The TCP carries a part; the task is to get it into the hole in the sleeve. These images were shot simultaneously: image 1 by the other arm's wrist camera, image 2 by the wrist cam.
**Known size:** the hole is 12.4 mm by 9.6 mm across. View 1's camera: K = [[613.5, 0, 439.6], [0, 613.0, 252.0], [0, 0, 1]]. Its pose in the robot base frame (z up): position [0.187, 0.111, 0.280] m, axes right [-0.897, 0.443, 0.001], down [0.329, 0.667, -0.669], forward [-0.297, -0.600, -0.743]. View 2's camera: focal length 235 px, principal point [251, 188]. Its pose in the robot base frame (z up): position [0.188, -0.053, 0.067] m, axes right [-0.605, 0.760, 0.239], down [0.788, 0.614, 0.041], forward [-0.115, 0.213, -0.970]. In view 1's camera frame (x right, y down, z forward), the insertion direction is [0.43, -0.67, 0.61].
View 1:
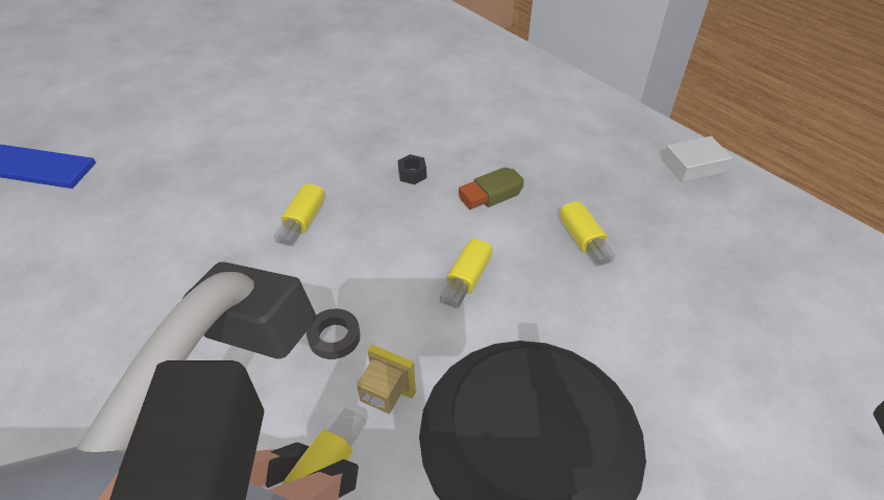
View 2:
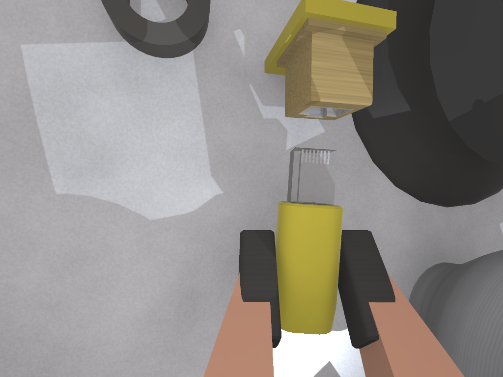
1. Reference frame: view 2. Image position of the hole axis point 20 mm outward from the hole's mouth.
[323, 182]
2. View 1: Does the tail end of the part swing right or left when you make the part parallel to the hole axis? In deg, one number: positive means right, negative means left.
+4
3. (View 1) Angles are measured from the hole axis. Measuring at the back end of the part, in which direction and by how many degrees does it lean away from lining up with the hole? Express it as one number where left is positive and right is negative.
+4°
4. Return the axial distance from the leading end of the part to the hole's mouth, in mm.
11
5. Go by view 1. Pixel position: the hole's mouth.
[373, 399]
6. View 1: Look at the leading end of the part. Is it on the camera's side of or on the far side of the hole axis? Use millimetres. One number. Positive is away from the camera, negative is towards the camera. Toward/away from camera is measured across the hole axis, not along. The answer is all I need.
+1
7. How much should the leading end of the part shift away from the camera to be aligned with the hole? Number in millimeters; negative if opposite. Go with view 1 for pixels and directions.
-1
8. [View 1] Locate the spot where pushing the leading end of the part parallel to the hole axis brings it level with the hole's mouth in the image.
[367, 397]
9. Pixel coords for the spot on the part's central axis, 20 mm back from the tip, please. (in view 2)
[308, 221]
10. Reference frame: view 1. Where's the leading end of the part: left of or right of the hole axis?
left
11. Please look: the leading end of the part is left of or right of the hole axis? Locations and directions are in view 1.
left
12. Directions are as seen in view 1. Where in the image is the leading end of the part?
[355, 415]
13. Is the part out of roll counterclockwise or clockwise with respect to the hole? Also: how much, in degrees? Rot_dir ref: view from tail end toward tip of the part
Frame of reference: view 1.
14° counterclockwise
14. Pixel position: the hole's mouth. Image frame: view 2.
[324, 111]
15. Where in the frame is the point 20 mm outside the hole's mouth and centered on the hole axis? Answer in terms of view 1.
[352, 434]
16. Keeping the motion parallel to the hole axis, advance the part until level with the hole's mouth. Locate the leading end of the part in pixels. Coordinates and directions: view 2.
[313, 111]
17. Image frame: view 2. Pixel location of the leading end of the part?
[312, 150]
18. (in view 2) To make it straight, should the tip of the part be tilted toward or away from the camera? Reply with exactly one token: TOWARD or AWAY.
TOWARD
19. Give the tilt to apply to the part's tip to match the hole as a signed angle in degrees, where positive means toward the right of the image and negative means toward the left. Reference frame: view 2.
-3°
